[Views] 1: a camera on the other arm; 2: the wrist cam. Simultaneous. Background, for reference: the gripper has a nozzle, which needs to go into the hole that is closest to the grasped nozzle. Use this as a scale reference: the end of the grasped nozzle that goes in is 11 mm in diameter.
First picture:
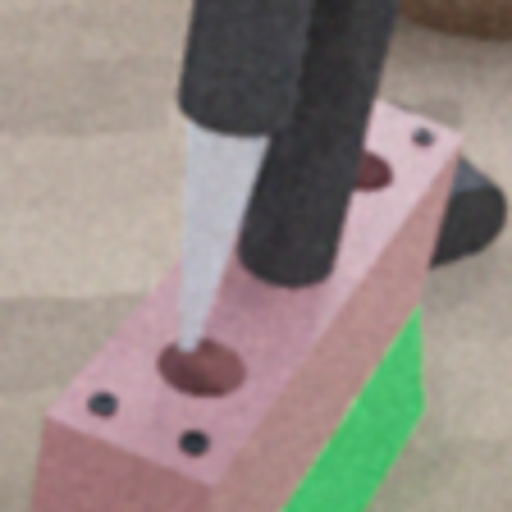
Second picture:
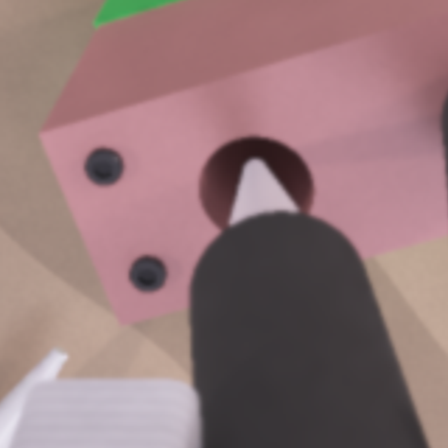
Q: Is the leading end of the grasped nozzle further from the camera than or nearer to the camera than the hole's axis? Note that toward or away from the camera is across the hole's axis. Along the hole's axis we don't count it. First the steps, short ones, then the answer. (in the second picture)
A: The second picture: tip at (254, 169), hole at (256, 190)
The first picture: tip at (187, 346), hole at (201, 367)
Let g be the gap along the axis, d the offset away from the second picture's camera, and s the offset to the right in the second picture
s ≈ -0.6 mm
In the second picture it looks -2.1 mm out along the axis: 0.41 g + 0.91 d = -2.1
In the first picture it looks 2.5 mm out along the axis: 0.76 g - 0.48 d + 0.45 s = 2.5
Solving: g = 1.7 mm, d = -3.1 mm
=> nearer

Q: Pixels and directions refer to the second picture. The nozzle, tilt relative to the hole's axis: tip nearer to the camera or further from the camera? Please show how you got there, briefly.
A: If it were straight, the nozzle would be seen about 24° from end-on
It's seen about 17° from end-on
Its tail end leans 24 - 17 = 7° nearer to the camera, so its tip points further from the camera
=> further

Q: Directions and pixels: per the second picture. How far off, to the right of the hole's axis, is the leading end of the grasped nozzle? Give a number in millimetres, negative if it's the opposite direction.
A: -0.6
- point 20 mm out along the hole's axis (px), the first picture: (225, 255)
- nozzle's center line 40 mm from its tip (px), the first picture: (237, 85)
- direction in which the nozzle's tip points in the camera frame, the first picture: [-0.23, 0.88, 0.42]
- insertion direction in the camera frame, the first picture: [-0.25, 0.79, 0.56]
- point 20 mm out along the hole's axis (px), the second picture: (240, 275)
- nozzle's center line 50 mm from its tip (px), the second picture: (292, 362)
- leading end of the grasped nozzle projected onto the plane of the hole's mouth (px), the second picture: (256, 163)
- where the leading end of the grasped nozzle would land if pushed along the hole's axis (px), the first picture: (185, 355)

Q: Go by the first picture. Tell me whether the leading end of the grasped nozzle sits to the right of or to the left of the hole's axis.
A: left

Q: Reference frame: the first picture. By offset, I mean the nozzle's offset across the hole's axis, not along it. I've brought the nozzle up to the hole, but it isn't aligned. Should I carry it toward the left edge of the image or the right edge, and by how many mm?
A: The right edge, 2.5 mm
